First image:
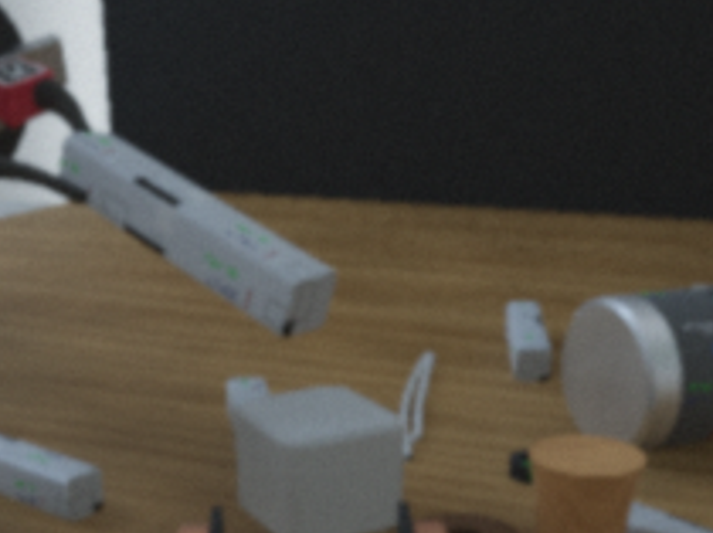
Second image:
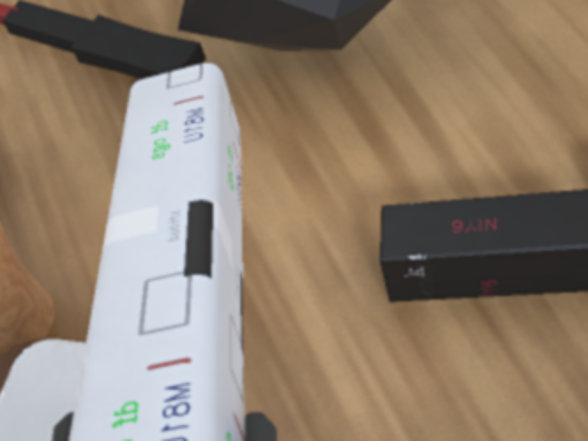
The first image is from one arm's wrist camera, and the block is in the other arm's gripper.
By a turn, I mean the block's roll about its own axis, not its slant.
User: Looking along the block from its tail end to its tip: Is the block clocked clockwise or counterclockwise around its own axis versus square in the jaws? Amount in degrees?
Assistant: counterclockwise, 16 degrees
